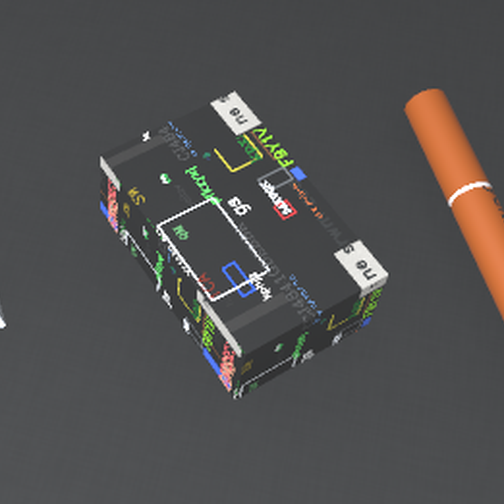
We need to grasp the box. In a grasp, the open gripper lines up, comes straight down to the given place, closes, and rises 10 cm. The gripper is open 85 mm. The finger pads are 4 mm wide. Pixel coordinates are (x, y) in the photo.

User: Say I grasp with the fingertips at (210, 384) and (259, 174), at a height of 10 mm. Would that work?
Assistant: No.
